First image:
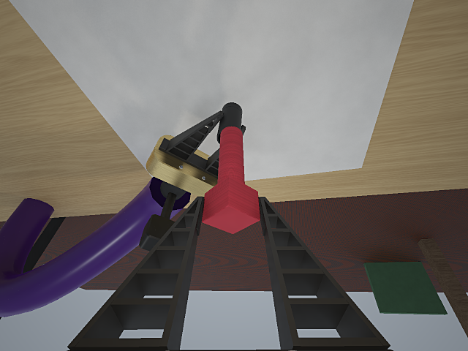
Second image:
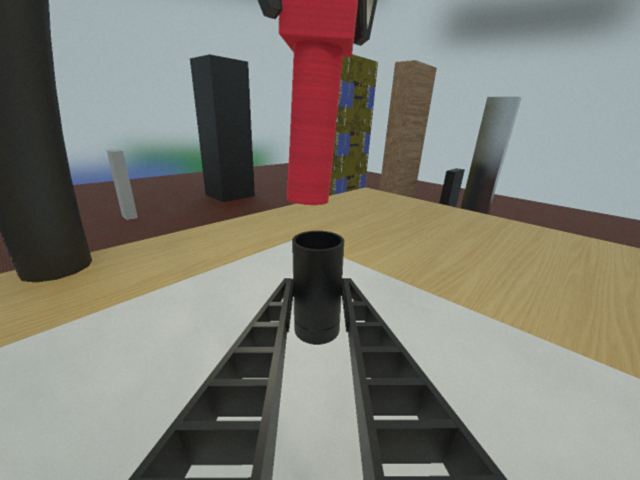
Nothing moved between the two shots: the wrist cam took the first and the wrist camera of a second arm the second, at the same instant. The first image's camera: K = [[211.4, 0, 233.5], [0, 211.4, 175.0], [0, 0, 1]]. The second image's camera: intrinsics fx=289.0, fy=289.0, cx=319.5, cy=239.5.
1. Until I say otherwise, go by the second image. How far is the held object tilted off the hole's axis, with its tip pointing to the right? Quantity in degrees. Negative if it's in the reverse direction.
-4

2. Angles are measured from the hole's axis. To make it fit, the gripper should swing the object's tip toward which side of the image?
Right

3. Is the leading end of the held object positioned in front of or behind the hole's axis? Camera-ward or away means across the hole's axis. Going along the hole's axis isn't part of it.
Behind

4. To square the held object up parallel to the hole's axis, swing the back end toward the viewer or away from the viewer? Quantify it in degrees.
1° toward

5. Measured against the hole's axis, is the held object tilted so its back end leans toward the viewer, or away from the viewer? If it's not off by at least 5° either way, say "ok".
ok

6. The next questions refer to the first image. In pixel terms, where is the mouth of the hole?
(228, 138)

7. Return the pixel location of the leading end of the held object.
(231, 135)

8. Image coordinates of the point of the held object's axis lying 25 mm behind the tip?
(231, 154)

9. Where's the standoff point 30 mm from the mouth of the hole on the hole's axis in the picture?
(225, 159)

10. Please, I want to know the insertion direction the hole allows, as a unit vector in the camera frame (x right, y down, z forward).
[0.07, -0.74, 0.66]

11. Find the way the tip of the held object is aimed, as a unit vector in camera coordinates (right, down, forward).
[0.00, -0.76, 0.65]

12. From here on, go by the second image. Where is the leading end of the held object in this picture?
(307, 199)

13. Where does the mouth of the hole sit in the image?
(318, 239)

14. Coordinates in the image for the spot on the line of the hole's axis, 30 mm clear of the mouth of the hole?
(319, 173)

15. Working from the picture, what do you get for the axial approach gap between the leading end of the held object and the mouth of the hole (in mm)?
14.6

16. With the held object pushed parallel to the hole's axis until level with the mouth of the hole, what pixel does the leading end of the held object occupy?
(307, 227)

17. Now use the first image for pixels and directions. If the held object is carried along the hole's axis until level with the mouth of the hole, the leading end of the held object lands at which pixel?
(232, 126)

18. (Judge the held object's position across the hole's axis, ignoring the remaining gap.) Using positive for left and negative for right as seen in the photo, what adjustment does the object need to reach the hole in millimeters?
+2.6 mm
